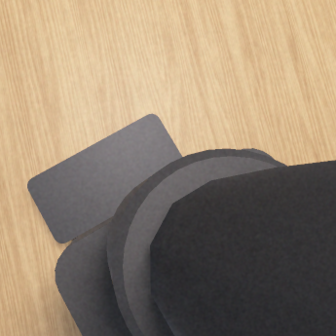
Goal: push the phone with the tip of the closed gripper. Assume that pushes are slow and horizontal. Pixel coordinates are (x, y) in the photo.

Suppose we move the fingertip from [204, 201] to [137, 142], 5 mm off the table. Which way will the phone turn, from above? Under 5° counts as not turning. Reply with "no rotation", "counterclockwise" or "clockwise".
counterclockwise
